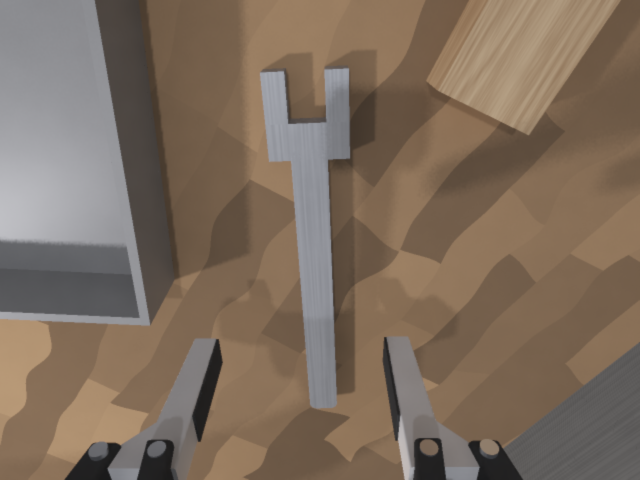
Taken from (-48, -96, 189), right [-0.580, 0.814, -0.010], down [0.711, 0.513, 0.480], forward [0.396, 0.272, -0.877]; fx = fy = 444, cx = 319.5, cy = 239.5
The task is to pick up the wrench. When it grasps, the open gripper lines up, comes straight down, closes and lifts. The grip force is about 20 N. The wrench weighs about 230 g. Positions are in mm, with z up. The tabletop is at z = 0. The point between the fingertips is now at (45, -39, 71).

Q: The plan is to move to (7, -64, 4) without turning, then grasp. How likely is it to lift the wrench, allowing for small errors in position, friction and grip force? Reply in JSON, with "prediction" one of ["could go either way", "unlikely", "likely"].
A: {"prediction": "likely"}

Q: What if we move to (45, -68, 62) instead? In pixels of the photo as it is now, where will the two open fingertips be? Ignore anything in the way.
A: (154, 297) and (316, 295)

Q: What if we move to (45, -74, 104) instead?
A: (78, 378) and (293, 376)

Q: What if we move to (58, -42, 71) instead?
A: (195, 368) and (353, 366)

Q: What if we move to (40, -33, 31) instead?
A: (258, 284) and (391, 283)
